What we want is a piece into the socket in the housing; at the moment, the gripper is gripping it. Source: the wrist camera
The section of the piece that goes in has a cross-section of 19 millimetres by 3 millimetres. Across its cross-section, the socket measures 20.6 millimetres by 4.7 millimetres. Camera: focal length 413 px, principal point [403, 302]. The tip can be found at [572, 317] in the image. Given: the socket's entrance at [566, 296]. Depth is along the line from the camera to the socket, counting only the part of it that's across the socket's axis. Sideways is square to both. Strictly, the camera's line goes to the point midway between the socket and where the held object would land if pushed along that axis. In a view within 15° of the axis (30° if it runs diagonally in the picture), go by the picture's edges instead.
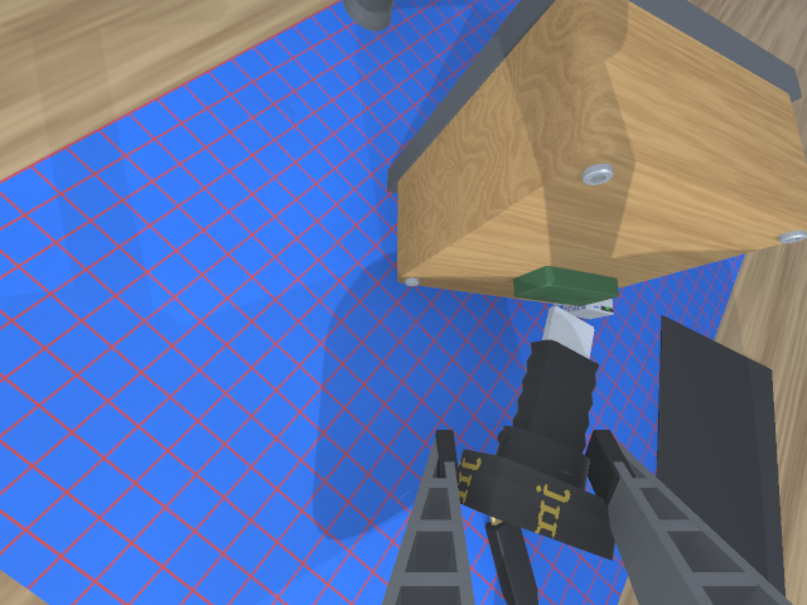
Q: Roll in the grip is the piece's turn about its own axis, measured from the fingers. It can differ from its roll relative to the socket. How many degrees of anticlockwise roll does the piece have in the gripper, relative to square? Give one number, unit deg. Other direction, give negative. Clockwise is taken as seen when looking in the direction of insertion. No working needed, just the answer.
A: -25
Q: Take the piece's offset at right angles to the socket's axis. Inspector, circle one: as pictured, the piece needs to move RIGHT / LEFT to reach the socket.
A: Left
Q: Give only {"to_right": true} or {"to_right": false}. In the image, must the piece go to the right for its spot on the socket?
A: {"to_right": false}
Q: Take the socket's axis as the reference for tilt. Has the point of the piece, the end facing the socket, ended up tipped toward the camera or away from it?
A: Away from it
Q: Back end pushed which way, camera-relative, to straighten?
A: Away from the camera.
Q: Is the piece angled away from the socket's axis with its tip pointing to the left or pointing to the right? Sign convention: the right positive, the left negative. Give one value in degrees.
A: 14
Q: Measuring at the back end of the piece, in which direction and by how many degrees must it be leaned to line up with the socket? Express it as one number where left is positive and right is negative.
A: -14°
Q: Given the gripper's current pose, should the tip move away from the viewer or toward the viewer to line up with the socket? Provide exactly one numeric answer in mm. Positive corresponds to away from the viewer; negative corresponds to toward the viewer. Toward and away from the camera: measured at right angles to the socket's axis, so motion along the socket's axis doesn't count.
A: 1.3
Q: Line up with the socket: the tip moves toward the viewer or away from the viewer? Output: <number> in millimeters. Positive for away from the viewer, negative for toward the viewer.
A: 1.3
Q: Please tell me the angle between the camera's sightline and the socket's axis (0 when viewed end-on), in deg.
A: 77
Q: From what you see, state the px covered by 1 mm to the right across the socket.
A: 3.0
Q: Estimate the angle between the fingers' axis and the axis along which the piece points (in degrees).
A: 41
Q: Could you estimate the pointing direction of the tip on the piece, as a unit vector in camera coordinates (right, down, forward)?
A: [0.33, -0.87, 0.36]
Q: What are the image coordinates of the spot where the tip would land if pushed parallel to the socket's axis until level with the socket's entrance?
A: [570, 295]
